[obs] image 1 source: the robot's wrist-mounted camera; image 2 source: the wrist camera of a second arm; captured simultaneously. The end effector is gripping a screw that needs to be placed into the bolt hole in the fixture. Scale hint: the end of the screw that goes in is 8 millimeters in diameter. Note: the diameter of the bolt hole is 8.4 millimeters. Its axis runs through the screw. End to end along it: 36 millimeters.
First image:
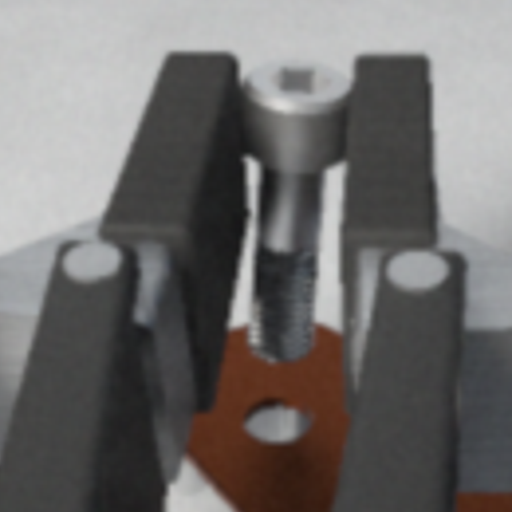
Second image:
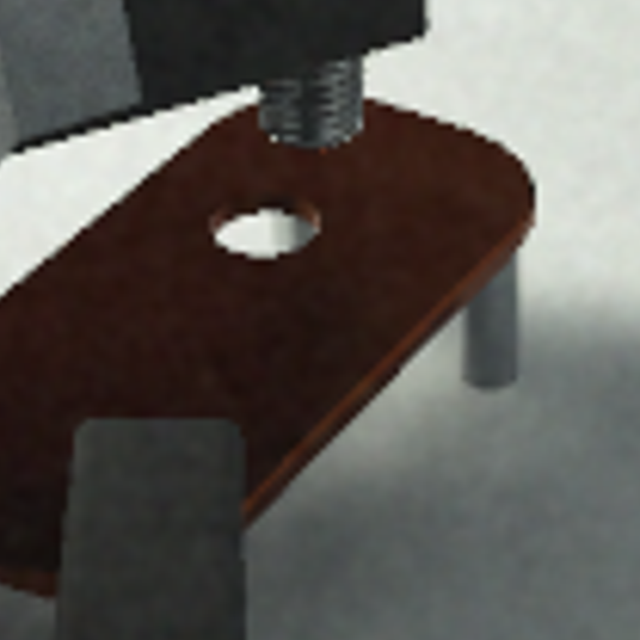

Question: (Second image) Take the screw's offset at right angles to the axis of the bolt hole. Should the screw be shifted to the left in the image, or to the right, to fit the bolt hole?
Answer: It should be shifted to the left.

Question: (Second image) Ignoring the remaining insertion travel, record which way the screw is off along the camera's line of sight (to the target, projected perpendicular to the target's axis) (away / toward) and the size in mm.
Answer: Away, 0.8 mm

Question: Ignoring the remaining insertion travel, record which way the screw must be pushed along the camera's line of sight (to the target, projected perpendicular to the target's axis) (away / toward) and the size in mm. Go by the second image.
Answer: Toward, 0.8 mm

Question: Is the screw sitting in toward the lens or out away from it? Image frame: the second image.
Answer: out
